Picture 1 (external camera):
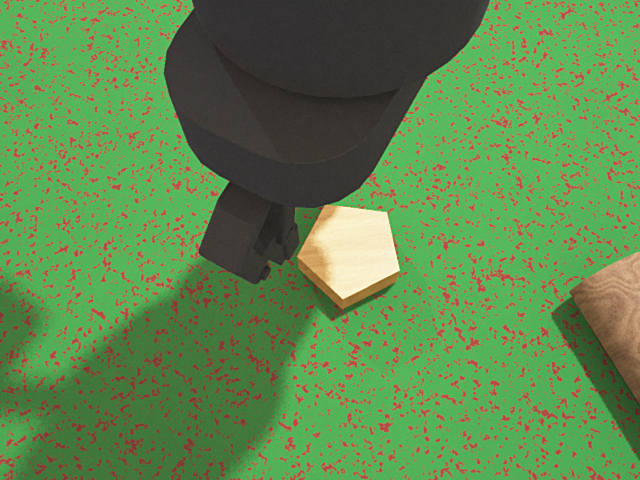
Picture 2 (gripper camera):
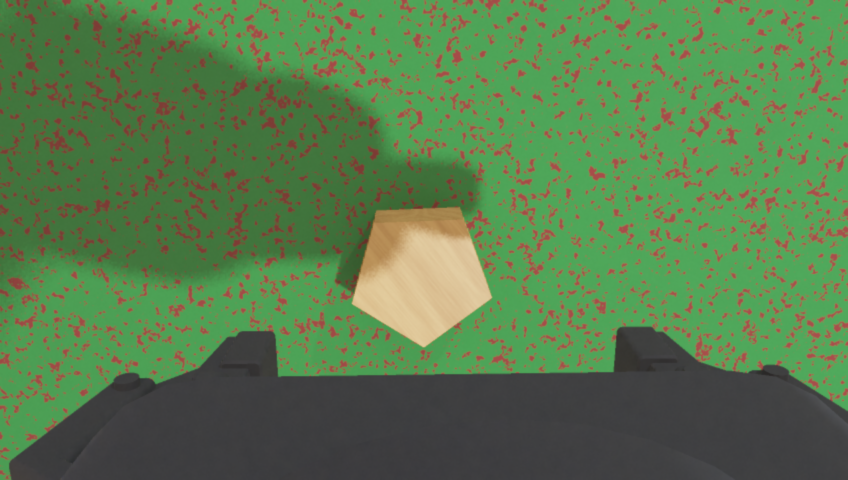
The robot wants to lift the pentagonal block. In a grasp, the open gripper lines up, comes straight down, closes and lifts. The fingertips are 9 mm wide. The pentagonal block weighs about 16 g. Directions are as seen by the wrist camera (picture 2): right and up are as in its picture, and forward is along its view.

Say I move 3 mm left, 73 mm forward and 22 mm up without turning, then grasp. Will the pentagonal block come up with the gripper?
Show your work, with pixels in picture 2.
Open fingertips: [314, 252] and [543, 250]
Their height above the table: 19 mm
Way in: clear.
Between the pads: nothing. They close 2 mm short of it.
Answer: No
